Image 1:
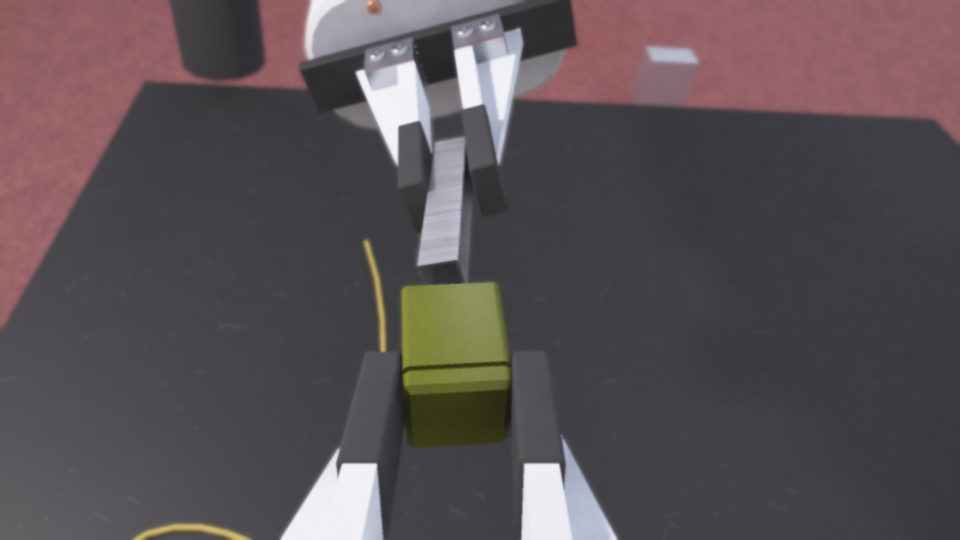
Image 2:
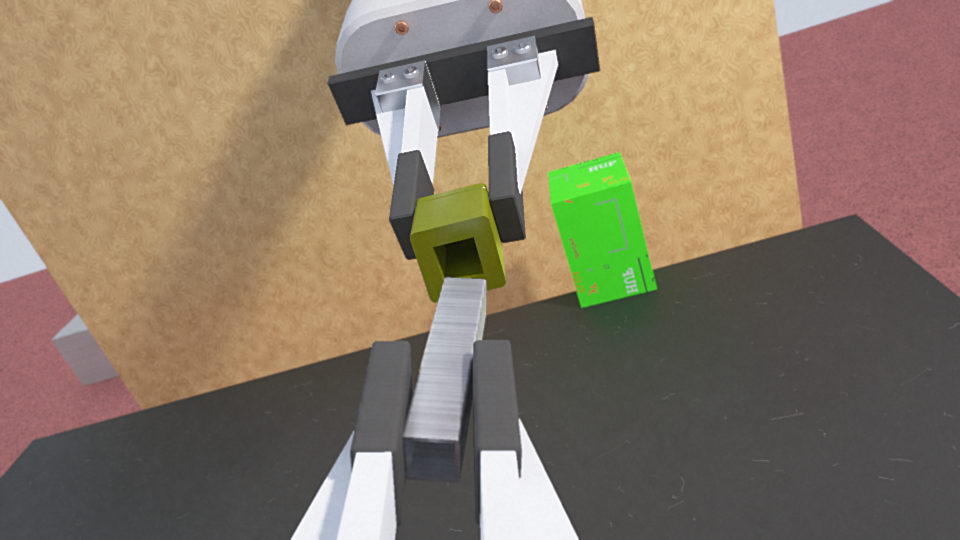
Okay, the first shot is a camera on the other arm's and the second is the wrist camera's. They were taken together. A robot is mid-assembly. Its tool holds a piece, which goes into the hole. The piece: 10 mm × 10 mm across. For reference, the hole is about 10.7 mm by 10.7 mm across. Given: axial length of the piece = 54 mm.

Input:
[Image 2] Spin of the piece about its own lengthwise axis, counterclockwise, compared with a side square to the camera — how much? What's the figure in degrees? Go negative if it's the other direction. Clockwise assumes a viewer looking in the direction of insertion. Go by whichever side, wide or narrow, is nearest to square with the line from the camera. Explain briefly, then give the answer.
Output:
Across its tip, its midline runs from (444, 295) to (486, 297)
Square to the camera, that would run from (444, 292) to (485, 300)
So it's rolled about 11° counterclockwise
So: +11

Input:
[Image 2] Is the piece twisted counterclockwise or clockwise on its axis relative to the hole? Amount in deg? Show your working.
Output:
Across its tip, its midline runs from (444, 295) to (486, 297)
Matched to the hole, that would run from (445, 300) to (485, 293)
So it's rolled about 15° clockwise
So: 15° clockwise

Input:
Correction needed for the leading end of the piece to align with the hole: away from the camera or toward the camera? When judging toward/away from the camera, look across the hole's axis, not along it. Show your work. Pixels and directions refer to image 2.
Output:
Image 2: tip at (465, 296), hole at (458, 260)
Image 1: tip at (442, 278), hole at (450, 317)
Let g be the gap along the axis, d the offset away from image 2's camera, and s the offset to the right in image 2
s ≈ 1.7 mm
In image 2 it looks 8.5 mm out along the axis: 0.43 g + 0.9 d - 0.01 s = 8.5
In image 1 it looks 9.4 mm out along the axis: 0.74 g - 0.65 d - 0.15 s = 9.4
Solving: g = 15.0 mm, d = 2.3 mm
So: toward

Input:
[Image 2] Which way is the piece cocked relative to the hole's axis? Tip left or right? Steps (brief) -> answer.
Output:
Tip at (465, 296)
50 mm back along its center line: (434, 445)
If it were straight, that would be at (464, 433)
The difference has a component of 30.5 px left
At about 5.74 px/mm, that's 30.5 / 5.74 = 5.3 mm
Its back end leans asin(5.3 / 50) = 6° that way, so its tip points right
So: right

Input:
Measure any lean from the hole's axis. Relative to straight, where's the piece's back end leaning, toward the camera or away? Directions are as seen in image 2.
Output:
It's leaning away from the camera.

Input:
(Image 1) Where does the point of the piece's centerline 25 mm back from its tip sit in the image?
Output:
(448, 213)

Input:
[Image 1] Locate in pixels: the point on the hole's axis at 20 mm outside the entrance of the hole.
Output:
(445, 255)

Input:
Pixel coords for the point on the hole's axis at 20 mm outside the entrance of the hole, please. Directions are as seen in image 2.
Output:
(457, 297)

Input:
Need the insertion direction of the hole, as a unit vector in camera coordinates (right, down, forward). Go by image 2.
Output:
[-0.02, -0.44, 0.90]

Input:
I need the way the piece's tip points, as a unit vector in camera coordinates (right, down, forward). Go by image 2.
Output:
[0.09, -0.49, 0.87]

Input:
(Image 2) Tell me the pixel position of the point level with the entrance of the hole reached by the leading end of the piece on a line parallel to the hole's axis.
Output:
(465, 269)

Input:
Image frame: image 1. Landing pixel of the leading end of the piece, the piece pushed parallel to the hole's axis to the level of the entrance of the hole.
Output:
(445, 325)

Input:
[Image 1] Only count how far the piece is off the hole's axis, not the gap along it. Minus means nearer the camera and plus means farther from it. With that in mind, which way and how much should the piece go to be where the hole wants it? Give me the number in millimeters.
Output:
-2.7 mm

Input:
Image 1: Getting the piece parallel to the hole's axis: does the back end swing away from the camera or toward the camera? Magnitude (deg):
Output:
2° toward

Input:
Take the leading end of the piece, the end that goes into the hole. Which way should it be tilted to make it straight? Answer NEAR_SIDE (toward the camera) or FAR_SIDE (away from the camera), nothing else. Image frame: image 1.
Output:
FAR_SIDE
